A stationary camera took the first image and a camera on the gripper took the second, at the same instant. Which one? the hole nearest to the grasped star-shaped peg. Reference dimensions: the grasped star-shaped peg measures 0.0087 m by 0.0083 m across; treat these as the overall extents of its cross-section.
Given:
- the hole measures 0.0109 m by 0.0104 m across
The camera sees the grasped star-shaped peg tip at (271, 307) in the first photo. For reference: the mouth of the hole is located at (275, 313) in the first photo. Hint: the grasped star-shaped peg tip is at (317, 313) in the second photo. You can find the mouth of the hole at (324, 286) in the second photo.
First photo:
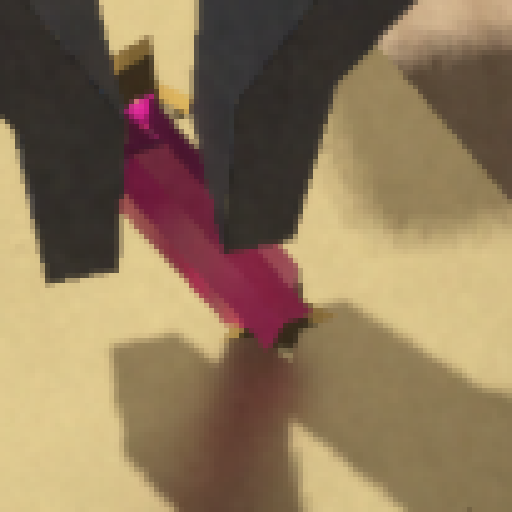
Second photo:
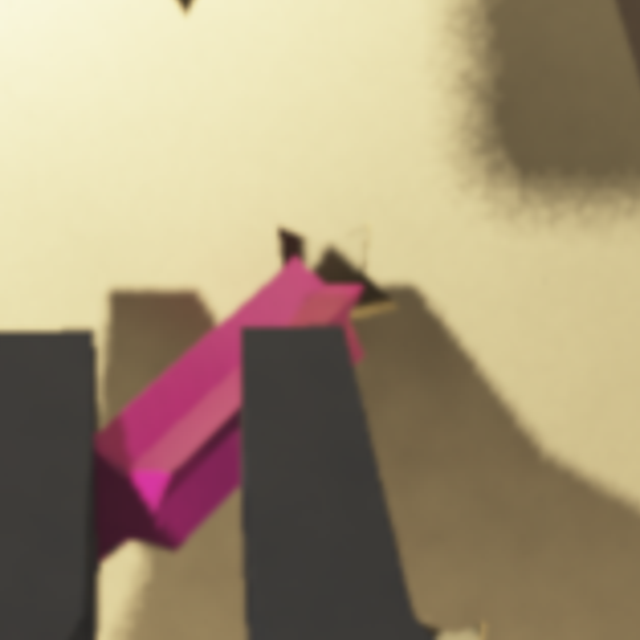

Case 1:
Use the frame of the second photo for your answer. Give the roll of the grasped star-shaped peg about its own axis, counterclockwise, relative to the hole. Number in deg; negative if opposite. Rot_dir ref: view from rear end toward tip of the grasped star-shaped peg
-18
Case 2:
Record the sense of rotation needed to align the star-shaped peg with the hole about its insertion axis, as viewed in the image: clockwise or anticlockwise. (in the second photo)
anticlockwise
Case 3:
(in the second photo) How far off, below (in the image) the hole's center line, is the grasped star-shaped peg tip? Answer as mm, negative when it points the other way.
1.3
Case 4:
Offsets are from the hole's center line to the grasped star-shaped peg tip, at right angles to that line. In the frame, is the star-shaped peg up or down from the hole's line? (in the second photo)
It's down from the line in the frame.
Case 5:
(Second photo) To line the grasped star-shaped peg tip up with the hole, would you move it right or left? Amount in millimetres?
right, 0.6 mm
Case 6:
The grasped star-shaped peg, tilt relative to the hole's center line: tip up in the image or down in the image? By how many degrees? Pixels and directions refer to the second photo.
up, 7°
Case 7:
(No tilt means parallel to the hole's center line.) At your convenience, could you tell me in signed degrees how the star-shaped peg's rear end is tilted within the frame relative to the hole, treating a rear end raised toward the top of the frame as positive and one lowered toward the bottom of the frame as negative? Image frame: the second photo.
-7°
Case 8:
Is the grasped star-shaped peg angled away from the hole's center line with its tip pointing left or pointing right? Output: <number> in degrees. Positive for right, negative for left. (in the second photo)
23
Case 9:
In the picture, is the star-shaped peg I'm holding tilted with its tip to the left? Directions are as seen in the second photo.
No
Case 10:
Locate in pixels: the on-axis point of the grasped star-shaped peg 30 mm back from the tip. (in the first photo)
(139, 159)
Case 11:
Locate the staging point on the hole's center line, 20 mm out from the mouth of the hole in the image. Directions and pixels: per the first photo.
(270, 171)
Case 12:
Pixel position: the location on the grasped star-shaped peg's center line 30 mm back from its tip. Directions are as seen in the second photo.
(145, 478)
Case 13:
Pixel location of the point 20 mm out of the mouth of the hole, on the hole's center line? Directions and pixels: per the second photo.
(336, 361)
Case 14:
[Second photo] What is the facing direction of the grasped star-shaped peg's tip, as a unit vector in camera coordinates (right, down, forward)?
[0.42, -0.35, 0.83]
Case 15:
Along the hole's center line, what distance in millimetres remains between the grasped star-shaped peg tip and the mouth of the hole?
2.7 mm
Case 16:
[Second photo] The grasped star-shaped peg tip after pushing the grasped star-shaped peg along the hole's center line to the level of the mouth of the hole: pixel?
(315, 304)
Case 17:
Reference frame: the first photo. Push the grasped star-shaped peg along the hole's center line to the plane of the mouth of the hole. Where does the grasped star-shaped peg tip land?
(272, 325)
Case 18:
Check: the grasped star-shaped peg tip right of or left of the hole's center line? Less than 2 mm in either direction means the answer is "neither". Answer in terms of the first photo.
neither
